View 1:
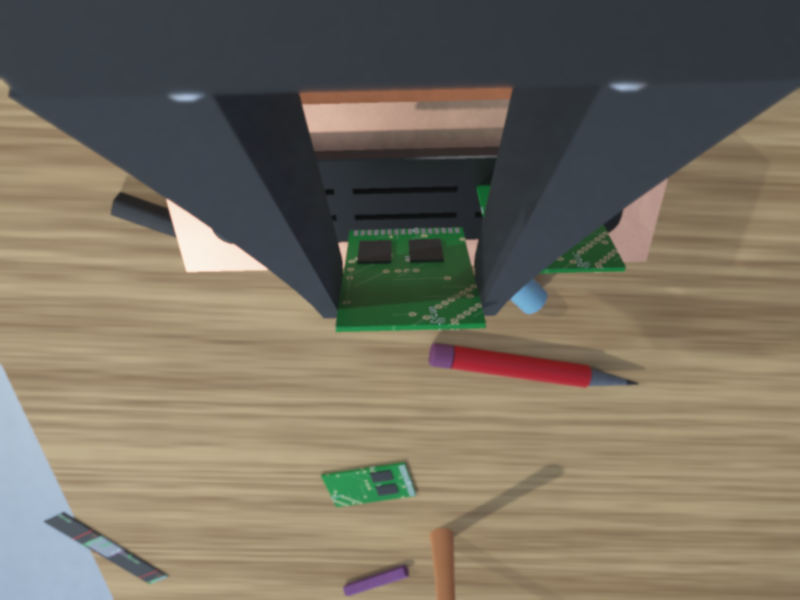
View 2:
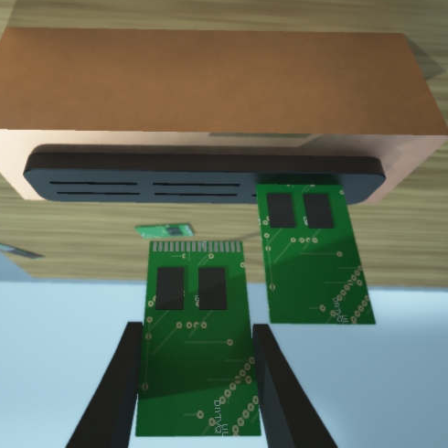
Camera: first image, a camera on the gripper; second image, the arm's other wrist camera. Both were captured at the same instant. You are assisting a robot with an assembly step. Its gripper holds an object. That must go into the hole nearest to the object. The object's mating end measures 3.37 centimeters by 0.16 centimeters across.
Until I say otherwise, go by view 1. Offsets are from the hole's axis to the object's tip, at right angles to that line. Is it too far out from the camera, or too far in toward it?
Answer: Too far out from the camera, 2.6 mm.

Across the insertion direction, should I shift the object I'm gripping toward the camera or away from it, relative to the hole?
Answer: I should shift it toward the camera.

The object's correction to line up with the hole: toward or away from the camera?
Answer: Toward

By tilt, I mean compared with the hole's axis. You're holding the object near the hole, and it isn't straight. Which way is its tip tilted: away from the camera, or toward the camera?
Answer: away
